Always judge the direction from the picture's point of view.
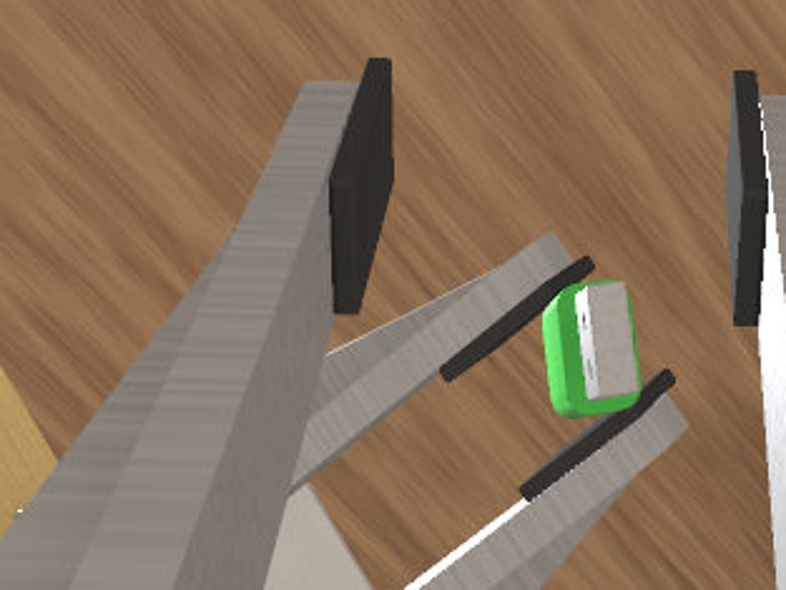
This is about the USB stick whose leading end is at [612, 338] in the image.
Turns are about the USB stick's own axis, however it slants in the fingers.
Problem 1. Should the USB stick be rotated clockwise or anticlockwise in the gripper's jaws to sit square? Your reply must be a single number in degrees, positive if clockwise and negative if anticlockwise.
-29
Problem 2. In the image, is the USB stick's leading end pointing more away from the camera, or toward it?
Toward
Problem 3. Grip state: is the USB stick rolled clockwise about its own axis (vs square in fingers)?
Yes
